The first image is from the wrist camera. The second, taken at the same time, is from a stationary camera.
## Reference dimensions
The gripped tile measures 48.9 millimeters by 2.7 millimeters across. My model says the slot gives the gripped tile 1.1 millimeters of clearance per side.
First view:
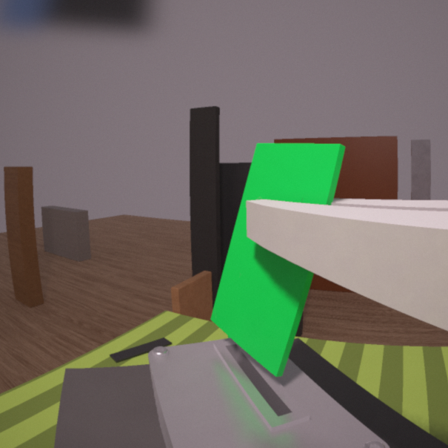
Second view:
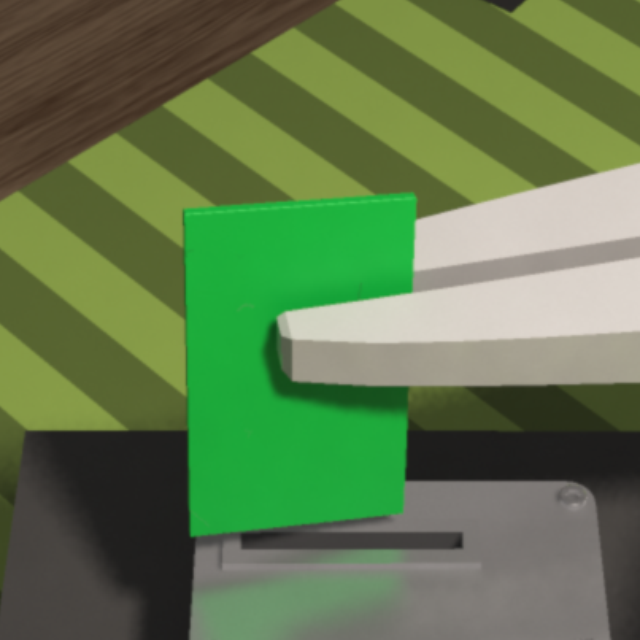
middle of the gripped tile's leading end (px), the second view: (297, 522)
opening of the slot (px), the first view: (253, 375)

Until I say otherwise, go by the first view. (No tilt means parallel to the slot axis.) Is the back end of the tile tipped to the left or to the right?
right

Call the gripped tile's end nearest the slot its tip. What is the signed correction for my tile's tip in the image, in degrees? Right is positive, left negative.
15°
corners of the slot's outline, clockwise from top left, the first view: (225, 345), (236, 344), (292, 412), (278, 416)
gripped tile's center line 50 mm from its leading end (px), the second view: (299, 333)

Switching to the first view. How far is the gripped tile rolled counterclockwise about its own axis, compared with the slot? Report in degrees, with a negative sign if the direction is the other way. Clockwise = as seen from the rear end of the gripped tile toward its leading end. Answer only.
11

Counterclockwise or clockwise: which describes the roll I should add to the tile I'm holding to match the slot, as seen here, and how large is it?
Clockwise, 11°.
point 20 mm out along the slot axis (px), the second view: (353, 485)

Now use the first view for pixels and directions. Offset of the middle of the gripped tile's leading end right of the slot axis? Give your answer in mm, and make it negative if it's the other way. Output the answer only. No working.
-4.3

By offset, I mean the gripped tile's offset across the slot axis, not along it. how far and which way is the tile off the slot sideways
4.3 mm left
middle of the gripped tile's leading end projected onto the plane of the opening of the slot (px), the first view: (241, 359)

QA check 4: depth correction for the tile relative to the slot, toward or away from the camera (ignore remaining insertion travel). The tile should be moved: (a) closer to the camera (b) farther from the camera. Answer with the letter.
a

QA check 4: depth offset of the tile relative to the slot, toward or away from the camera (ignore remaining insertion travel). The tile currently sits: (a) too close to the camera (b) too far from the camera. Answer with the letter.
b

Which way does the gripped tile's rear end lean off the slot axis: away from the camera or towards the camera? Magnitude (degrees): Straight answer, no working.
away, 5°
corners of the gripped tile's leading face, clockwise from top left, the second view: (189, 530), (400, 507), (403, 514), (190, 537)
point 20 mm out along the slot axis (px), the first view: (252, 329)
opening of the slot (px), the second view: (352, 540)
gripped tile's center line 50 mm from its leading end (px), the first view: (274, 225)
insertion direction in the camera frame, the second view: [-0.06, 0.70, 0.71]
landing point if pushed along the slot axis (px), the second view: (297, 540)
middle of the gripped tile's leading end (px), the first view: (241, 345)
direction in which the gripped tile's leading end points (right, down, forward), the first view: [-0.25, 0.96, -0.11]
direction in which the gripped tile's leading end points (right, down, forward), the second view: [-0.05, 0.87, 0.49]
